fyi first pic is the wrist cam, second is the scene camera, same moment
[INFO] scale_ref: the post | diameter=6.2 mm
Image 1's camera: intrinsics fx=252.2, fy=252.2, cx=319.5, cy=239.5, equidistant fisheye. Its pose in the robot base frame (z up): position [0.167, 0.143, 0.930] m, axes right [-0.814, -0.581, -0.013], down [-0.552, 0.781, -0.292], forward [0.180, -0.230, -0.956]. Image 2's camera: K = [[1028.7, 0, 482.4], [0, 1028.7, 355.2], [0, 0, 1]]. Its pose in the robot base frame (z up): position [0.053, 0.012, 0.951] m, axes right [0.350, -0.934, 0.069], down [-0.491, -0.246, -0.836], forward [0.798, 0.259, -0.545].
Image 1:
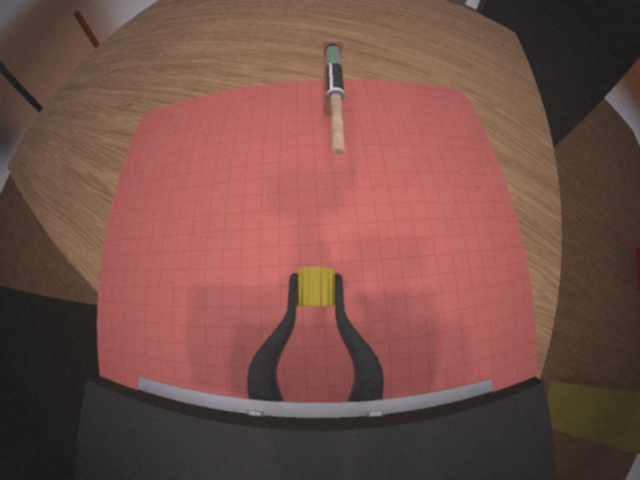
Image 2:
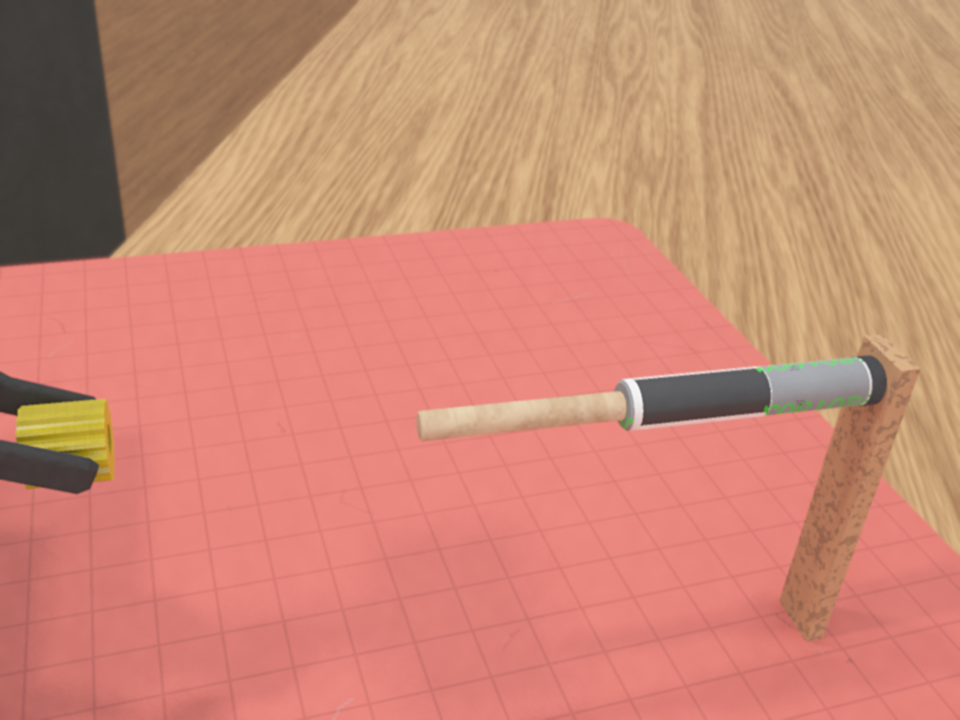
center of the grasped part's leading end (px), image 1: (316, 270)
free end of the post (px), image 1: (338, 151)
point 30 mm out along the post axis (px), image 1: (340, 204)
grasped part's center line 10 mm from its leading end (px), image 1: (315, 293)
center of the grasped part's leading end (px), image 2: (109, 439)
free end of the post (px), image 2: (418, 426)
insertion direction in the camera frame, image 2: [0.96, -0.08, 0.25]
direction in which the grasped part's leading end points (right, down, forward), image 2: [0.96, -0.08, 0.25]
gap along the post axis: 60.0 mm
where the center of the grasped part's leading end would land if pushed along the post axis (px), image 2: (407, 410)
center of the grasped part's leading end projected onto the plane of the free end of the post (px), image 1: (317, 156)
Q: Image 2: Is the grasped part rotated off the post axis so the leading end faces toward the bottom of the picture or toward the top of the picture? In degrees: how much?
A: 0°
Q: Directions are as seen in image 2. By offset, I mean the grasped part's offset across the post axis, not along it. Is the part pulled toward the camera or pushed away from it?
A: pushed
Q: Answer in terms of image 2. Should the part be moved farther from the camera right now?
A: No
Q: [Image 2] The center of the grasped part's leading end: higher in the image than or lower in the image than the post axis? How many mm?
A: 3.6 mm higher
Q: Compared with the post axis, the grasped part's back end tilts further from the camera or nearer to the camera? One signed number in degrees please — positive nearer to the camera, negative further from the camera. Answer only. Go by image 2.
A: 0
